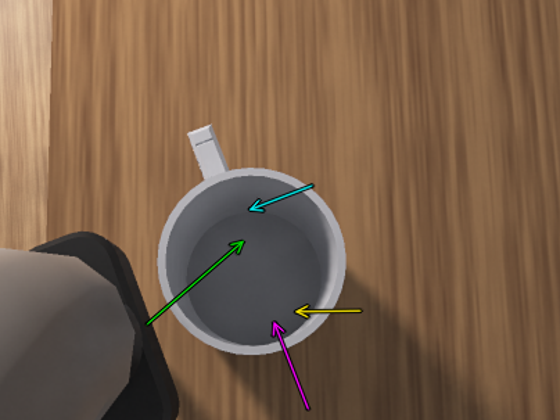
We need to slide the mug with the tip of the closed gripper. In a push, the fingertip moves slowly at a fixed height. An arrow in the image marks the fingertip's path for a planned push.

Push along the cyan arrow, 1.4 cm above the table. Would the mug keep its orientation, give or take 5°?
No.
